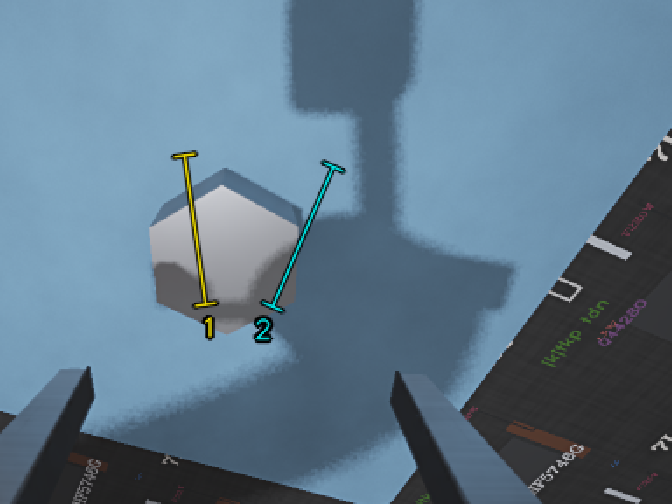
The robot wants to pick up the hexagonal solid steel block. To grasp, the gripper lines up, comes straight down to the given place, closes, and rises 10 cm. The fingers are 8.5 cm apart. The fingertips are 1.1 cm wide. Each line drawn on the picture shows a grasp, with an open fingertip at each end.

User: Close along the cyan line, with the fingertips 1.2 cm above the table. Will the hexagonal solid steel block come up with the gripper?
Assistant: No.
